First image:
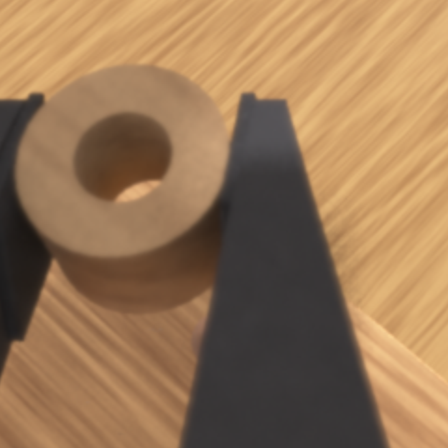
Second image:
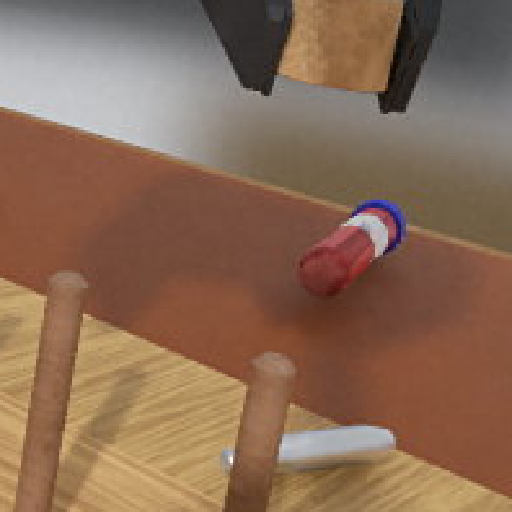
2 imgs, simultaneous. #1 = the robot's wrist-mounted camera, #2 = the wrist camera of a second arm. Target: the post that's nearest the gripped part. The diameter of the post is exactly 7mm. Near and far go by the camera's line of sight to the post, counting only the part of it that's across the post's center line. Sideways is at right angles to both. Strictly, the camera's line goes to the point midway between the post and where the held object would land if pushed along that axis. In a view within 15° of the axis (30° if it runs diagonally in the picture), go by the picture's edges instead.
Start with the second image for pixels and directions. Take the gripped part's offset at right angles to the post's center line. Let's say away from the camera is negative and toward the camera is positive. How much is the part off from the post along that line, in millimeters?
-4 mm
